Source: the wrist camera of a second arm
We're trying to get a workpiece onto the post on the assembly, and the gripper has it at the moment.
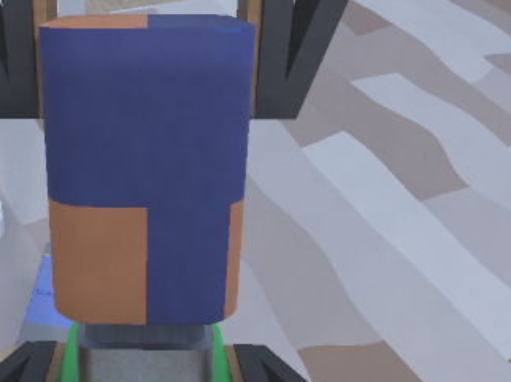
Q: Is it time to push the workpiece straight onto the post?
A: Yes. It's lined up and straight, so guide it straight on.
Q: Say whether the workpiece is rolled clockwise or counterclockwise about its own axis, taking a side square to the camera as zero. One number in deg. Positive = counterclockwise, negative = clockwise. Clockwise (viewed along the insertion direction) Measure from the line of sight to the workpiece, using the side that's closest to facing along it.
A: 0
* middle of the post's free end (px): (144, 299)
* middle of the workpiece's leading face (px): (145, 268)
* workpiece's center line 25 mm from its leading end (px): (146, 37)
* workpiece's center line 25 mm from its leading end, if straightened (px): (146, 37)
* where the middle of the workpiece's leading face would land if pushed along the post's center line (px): (144, 299)
